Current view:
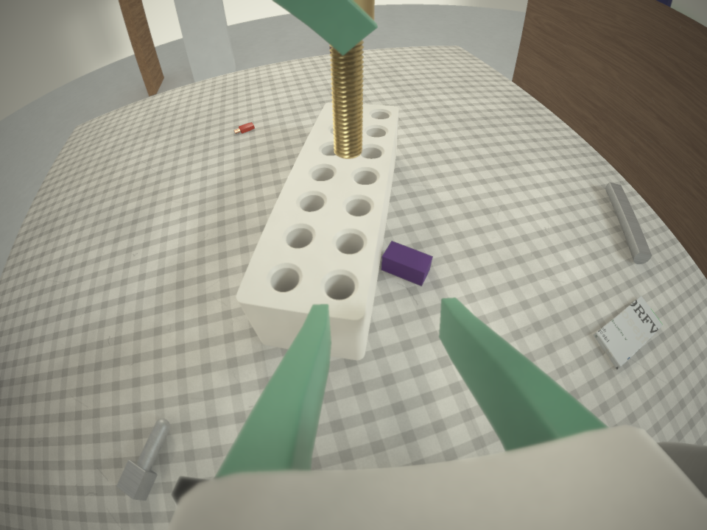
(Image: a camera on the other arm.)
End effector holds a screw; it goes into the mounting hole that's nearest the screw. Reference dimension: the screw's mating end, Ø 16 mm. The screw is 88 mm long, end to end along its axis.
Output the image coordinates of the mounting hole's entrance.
[358, 205]
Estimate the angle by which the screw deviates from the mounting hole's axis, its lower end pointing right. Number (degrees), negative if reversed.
-1.3
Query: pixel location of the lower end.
[348, 151]
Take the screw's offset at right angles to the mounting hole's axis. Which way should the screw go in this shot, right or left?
It should go right.
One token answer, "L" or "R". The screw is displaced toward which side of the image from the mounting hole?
L
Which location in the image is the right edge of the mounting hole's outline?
[371, 204]
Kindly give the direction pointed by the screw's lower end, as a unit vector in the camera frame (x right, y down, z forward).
[0.00, 0.61, 0.79]
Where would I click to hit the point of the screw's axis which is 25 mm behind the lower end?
[347, 112]
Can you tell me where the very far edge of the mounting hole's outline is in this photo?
[357, 196]
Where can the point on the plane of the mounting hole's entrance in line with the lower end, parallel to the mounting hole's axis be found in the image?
[350, 205]
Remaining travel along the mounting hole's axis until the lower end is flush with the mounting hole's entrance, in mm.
41.7 mm
